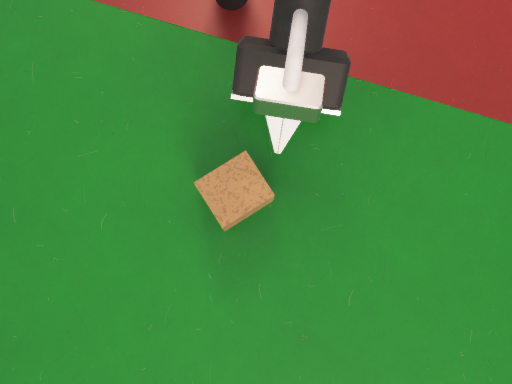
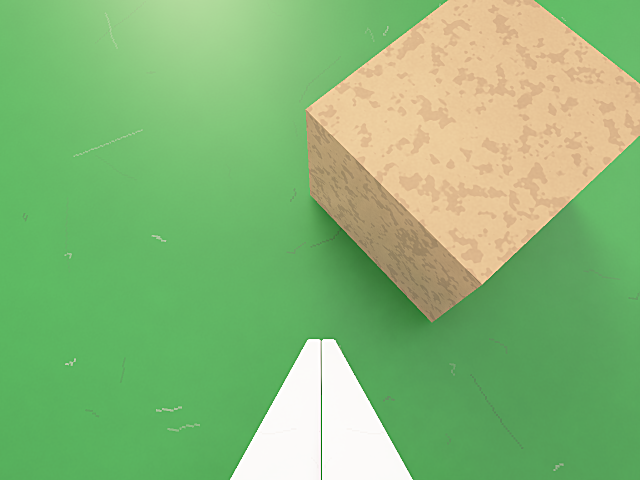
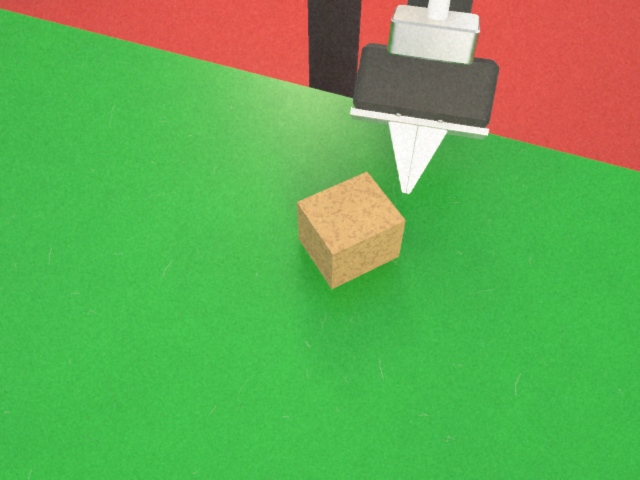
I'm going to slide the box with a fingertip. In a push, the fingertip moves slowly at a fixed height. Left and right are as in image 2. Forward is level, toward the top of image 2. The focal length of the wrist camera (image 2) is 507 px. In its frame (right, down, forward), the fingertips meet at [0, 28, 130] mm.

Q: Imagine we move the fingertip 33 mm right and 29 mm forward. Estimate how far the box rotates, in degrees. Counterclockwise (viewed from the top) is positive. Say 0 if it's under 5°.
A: 10

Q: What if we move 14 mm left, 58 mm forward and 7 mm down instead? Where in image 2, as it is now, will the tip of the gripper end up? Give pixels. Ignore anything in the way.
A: [275, 158]

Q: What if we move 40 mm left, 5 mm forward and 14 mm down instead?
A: [183, 338]

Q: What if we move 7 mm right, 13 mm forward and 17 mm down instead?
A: [345, 311]

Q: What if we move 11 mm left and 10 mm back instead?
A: [277, 392]
